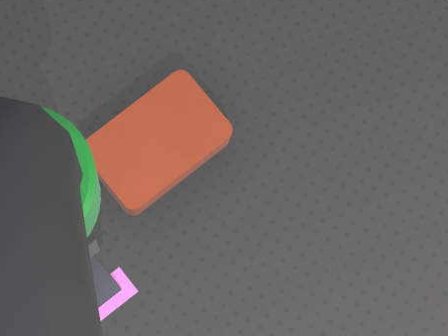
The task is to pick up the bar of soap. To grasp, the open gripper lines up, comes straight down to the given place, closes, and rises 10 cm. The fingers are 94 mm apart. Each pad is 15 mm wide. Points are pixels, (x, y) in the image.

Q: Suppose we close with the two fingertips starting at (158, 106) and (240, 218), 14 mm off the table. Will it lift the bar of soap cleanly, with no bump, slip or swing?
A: No.
